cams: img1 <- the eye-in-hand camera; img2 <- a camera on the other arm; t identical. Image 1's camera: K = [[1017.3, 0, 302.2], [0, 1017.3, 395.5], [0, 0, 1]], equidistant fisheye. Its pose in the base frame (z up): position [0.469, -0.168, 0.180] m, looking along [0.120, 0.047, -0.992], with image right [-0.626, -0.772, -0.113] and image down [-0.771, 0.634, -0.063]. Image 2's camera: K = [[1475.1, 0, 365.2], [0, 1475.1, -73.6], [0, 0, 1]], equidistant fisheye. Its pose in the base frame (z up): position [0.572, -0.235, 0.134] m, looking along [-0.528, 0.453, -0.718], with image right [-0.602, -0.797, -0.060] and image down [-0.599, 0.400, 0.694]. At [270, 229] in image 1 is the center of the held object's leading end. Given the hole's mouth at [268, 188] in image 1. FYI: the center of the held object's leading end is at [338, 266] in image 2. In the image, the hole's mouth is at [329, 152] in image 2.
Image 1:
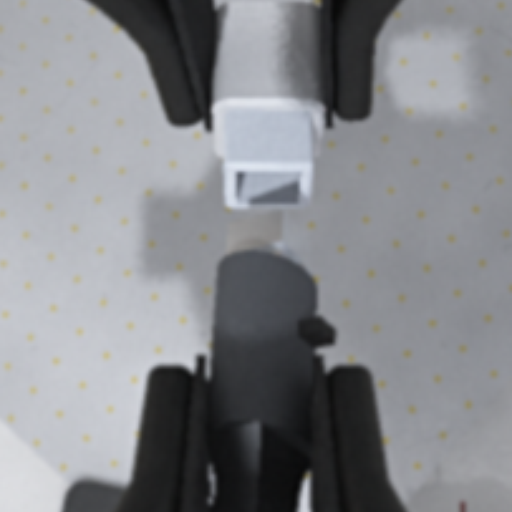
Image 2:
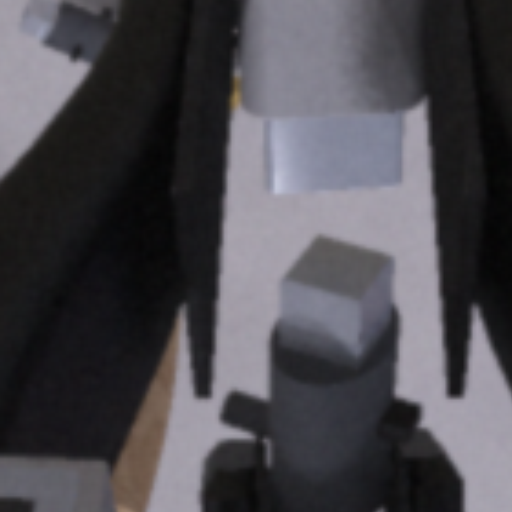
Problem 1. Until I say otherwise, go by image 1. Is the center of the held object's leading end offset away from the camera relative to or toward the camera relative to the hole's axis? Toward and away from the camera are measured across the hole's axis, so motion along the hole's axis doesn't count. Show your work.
Image 1: tip at [270, 229], hole at [268, 188]
Image 2: tip at [338, 266], hole at [329, 152]
Let g be the gap along the axis, d the offset away from image 1's camera, and s the offset to the right in image 1
s ≈ 0.3 mm
In image 1 it looks 4.5 mm out along the axis: 0.86 g + 0.52 d = 4.5
In image 2 it looks 8.9 mm out along the axis: 0.8 g - 0.6 d - 0.04 s = 8.9
Solving: g = 7.9 mm, d = -4.4 mm
=> Toward
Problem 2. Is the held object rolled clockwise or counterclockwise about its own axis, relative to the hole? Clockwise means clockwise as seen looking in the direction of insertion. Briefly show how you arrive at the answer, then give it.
Across its tip, its midline runs from [244, 236] to [298, 222]
Matched to the hole, that would run from [239, 228] to [301, 231]
So it's rolled about 29° counterclockwise
=> Counterclockwise
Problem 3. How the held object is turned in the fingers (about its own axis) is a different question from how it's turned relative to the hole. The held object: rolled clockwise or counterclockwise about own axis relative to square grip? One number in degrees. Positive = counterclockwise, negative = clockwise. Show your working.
Across its tip, its midline runs from [244, 236] to [298, 222]
Square in the fingers, that would run from [239, 228] to [301, 231]
So it's rolled about 29° counterclockwise
=> 29
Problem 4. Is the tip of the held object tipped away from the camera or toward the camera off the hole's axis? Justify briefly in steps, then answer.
If it were straight, the held object would be seen about 61° from end-on
It's seen about 57° from end-on
Its rear end leans 61 - 57 = 4° toward the camera, so its tip points away from the camera
=> Away
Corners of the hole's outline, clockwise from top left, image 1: [235, 171], [301, 172], [298, 204], [236, 204]
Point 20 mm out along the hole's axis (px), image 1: [268, 346]
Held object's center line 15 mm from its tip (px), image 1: [264, 352]
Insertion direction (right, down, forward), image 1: [-0.01, -0.94, 0.33]
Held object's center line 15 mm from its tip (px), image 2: [332, 408]
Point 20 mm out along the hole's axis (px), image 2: [331, 339]
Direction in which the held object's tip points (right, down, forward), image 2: [0.04, -0.91, -0.41]
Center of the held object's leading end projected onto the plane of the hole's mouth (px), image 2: [337, 187]
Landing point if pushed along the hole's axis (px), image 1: [270, 169]
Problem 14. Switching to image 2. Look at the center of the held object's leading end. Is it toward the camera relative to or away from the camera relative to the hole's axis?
Toward
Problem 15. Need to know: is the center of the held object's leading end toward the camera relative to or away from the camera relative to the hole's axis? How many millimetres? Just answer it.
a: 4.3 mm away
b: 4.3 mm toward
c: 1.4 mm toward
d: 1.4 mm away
b
